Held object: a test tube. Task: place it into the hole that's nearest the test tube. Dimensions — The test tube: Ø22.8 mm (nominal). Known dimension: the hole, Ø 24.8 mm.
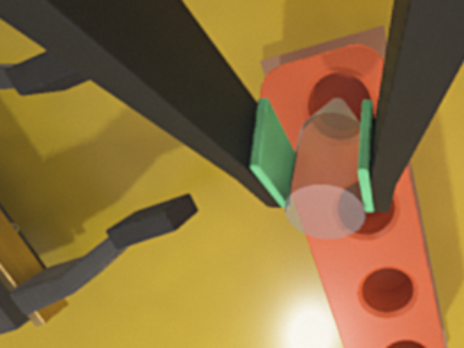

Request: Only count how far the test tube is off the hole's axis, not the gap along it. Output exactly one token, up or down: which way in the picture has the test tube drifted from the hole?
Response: up
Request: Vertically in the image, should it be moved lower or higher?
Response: Lower
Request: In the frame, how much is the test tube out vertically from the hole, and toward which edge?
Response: 2.4 mm, toward the top edge
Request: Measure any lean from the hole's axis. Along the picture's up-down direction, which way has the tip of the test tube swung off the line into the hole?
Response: Upward
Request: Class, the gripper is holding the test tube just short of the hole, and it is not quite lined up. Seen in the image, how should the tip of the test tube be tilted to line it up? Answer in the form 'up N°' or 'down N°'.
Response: down 27°
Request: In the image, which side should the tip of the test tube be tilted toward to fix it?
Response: Left
